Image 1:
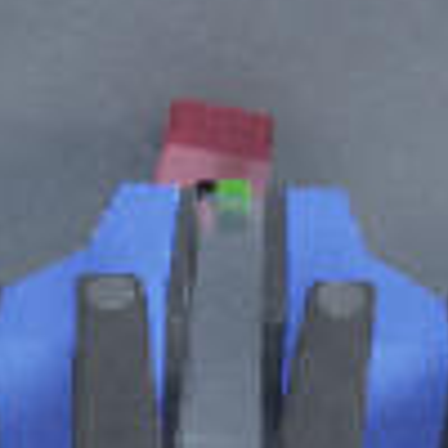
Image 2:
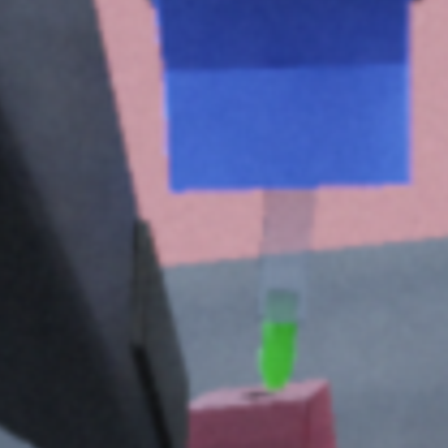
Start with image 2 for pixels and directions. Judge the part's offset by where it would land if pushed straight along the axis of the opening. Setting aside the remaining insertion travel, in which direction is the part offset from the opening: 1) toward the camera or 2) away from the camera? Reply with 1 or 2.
1
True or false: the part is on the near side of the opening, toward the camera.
True
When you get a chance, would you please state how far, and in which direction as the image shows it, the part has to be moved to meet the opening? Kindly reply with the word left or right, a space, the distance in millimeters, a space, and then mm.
left 1.9 mm
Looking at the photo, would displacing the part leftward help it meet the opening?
Yes
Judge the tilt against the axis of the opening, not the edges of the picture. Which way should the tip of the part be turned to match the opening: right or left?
Right
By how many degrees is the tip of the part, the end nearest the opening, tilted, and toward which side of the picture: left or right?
12° to the left
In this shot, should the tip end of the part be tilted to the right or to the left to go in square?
It should be tilted to the right.
